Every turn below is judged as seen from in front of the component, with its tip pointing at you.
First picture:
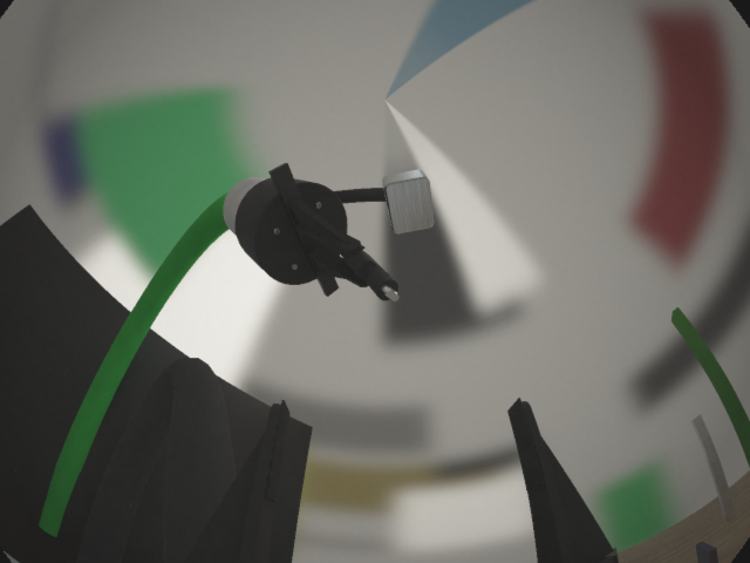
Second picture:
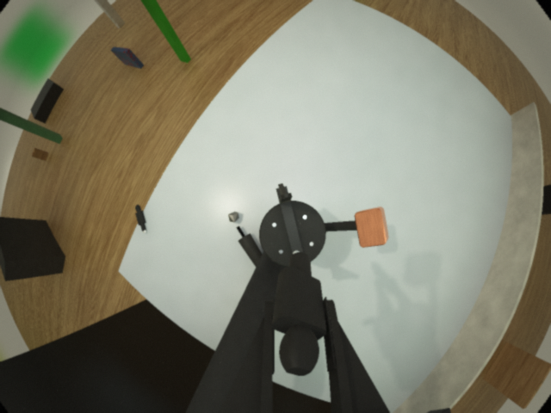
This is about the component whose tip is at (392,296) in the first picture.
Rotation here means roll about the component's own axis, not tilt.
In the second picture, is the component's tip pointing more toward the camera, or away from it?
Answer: Away

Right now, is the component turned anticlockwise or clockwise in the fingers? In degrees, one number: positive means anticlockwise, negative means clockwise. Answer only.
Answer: 28
